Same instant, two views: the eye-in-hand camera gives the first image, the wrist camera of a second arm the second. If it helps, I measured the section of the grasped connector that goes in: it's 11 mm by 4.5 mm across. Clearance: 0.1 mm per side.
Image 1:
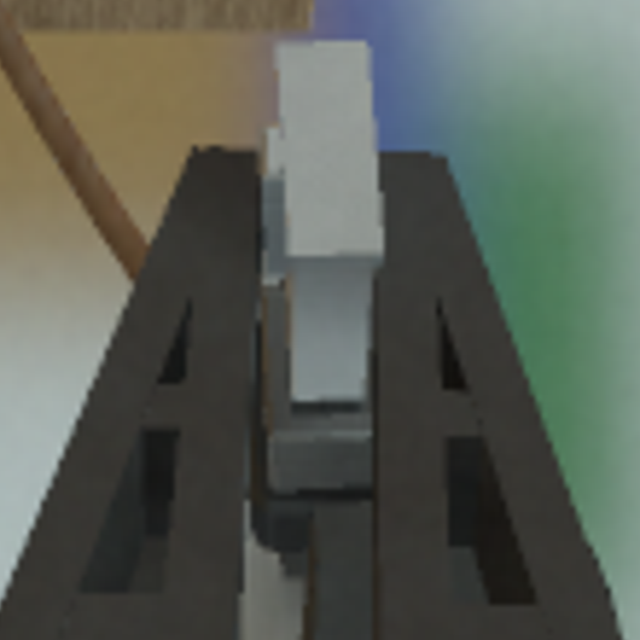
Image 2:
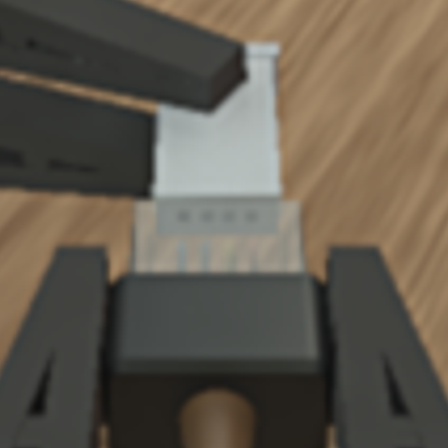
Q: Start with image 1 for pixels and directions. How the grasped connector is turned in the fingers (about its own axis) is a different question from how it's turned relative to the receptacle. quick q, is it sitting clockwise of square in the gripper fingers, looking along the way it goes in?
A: no
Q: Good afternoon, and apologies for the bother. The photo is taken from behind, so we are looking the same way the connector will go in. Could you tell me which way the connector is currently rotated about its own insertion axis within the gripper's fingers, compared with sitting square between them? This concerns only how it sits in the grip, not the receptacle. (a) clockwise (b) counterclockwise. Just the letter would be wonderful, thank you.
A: b
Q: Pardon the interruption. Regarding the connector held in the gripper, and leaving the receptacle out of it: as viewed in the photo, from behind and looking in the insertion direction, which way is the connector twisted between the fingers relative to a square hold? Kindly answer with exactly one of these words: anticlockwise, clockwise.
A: anticlockwise
